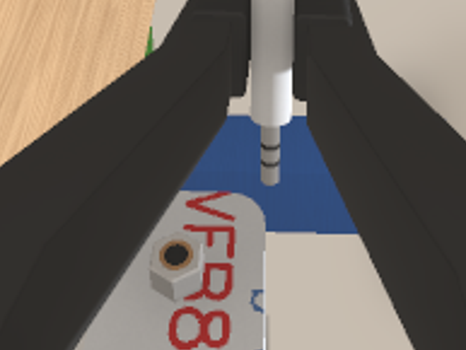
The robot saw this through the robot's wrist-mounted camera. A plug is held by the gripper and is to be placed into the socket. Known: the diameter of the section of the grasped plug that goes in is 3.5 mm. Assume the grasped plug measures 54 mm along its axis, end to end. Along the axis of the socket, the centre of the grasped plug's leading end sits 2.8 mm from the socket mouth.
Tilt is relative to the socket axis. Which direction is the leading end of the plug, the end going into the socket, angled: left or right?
left
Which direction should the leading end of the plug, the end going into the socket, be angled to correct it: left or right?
right
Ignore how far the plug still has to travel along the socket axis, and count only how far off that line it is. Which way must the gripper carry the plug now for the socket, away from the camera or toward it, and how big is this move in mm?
Toward the camera, 12.4 mm.
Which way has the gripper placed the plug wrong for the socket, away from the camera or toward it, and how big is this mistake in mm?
Away from the camera, 12.4 mm.
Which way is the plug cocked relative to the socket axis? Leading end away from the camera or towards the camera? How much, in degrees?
towards, 14 degrees
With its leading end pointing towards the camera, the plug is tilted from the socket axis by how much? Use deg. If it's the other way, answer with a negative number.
14
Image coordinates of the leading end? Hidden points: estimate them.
(269,181)
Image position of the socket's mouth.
(176,254)
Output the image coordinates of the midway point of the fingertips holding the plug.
(273,15)
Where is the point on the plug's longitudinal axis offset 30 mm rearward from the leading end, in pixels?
(272,35)
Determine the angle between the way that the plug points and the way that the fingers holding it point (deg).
90 degrees
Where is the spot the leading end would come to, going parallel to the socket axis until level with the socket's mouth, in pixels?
(269,192)
